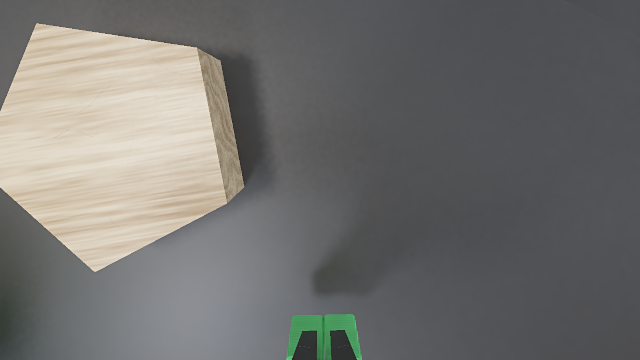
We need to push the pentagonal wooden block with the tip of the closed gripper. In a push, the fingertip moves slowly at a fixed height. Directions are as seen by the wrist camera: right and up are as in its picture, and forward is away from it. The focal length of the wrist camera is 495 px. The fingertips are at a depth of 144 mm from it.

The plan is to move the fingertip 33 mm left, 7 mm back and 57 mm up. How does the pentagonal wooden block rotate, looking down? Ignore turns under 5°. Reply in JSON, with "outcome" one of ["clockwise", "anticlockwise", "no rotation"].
{"outcome": "anticlockwise"}

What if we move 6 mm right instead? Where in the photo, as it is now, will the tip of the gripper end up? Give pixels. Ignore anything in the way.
(342, 327)

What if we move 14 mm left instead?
(274, 327)

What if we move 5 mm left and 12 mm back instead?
(306, 340)
